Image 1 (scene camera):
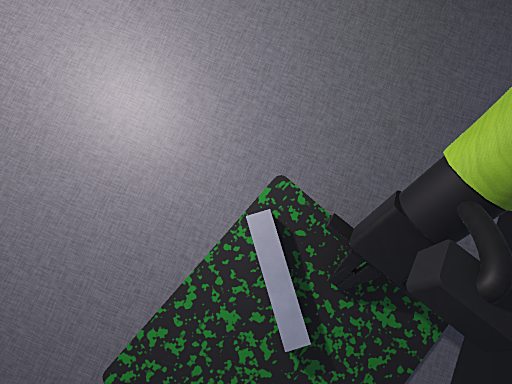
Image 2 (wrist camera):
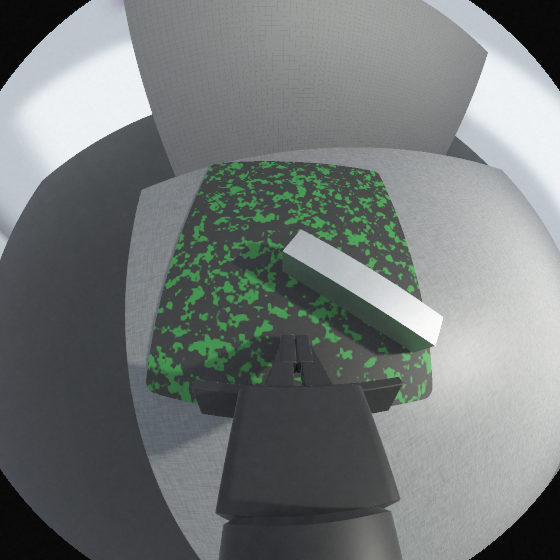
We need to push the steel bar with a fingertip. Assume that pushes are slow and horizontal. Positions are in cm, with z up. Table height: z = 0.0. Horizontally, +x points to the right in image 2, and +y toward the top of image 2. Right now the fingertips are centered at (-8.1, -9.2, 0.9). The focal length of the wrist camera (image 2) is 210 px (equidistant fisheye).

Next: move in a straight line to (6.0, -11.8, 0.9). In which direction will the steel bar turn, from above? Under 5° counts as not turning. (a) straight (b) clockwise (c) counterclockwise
a

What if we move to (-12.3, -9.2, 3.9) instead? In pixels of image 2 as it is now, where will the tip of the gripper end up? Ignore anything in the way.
(223, 330)

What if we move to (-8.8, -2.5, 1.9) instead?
(282, 251)
